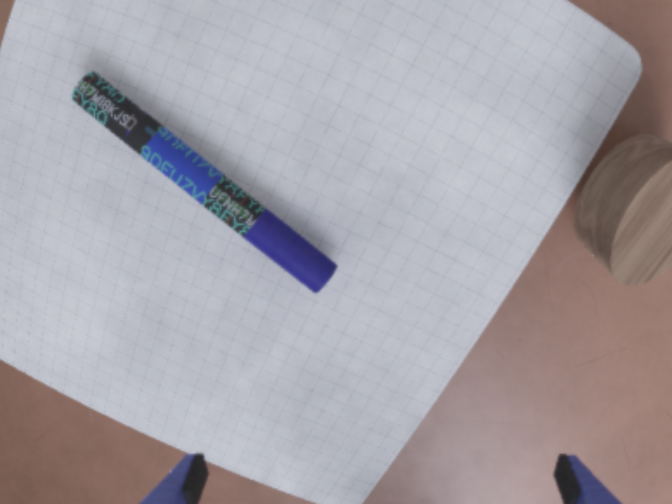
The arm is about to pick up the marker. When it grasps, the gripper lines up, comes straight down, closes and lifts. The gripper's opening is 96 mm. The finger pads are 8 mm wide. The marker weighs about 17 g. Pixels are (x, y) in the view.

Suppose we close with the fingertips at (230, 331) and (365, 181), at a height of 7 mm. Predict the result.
It's held firmly, and lifts cleanly.
